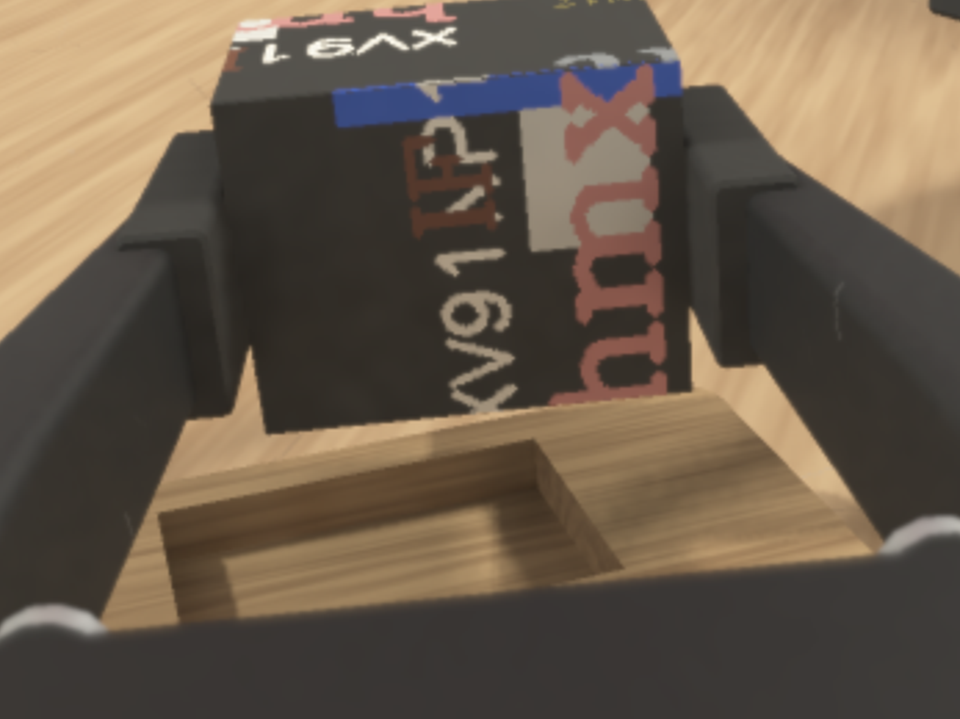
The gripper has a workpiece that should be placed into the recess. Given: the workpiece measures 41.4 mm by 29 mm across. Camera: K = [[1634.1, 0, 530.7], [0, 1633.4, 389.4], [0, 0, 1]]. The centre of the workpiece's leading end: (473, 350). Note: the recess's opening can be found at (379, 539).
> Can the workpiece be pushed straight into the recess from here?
No. Twist the workpiece 13° counterclockwise, as seen from its upper end. Move the workpiece 11.5 mm left and 11.8 mm to the near side. Then slide it straight in.
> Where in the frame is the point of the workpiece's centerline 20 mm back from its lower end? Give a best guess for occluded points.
(455, 169)
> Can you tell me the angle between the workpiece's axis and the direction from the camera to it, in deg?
65°
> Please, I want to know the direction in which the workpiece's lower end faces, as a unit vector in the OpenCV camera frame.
[0.08, 0.89, 0.45]
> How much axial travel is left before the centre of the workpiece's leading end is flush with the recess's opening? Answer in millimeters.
14.5 mm
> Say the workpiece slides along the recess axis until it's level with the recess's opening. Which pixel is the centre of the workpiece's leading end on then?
(484, 472)
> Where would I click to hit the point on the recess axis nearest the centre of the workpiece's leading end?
(364, 411)
